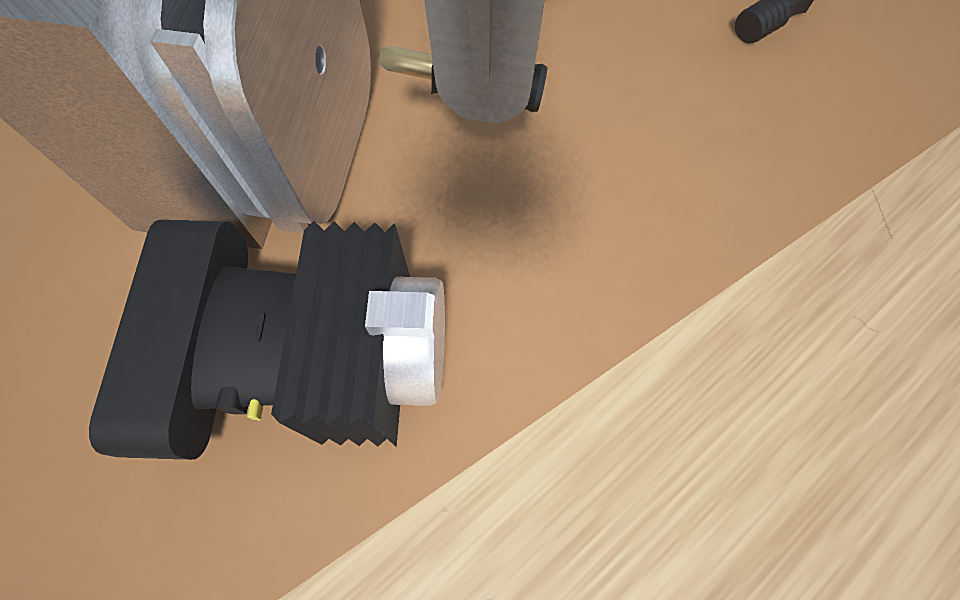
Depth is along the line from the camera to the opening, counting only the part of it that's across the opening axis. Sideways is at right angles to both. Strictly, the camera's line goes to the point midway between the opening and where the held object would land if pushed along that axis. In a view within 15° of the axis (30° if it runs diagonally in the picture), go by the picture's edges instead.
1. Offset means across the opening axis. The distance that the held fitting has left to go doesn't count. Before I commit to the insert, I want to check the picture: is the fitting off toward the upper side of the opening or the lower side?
It's off toward the upper side in the picture.

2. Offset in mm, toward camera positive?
-2.9 mm

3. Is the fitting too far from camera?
Yes

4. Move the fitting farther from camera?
No

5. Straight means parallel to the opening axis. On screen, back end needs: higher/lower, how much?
Higher, 4.3°

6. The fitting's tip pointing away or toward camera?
toward

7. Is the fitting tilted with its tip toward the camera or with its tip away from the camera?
It's tilted 3.4° with its tip toward the camera.

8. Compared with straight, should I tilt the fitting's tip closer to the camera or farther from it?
Farther from the camera.
